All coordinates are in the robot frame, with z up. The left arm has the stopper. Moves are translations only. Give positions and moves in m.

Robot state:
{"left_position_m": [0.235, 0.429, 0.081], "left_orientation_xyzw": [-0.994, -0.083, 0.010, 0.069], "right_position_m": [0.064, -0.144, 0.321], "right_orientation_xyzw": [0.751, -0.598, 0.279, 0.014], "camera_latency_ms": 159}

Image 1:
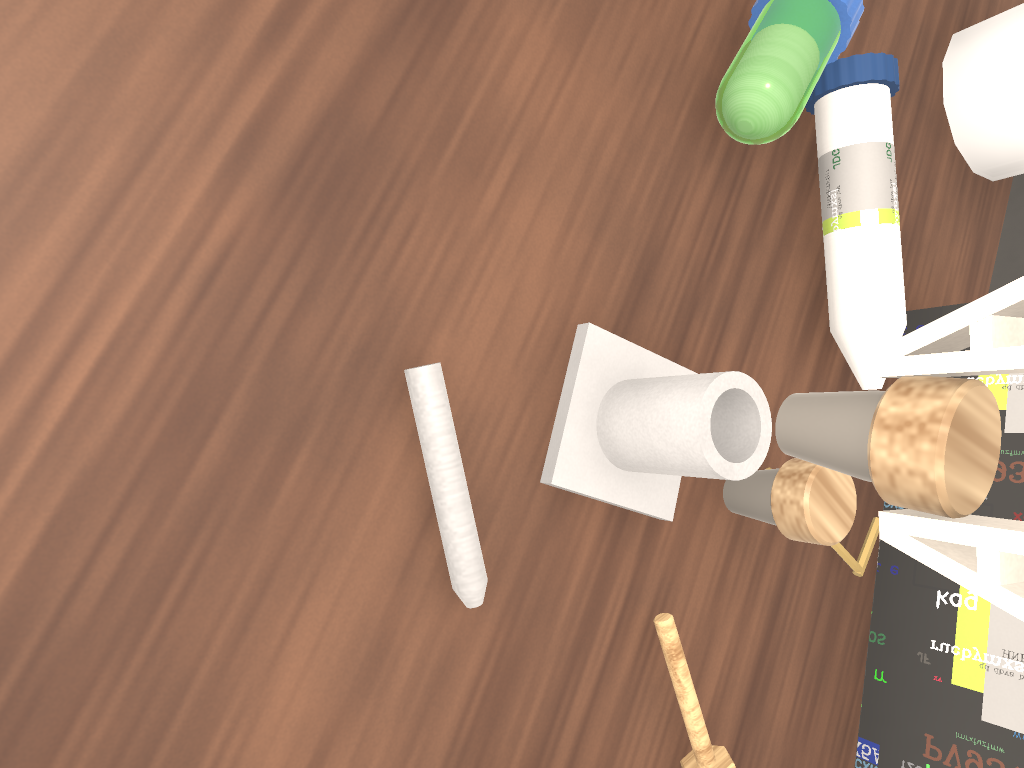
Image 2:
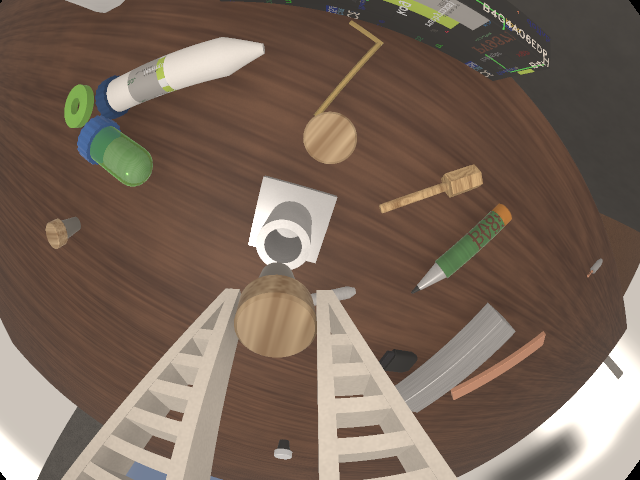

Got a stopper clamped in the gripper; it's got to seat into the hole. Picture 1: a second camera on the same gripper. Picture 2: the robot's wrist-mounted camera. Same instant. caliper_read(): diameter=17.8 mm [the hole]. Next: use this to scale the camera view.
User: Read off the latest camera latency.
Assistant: 159 ms
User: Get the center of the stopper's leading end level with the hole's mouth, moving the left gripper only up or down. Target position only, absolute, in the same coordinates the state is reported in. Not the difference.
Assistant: [0.235, 0.429, 0.062]
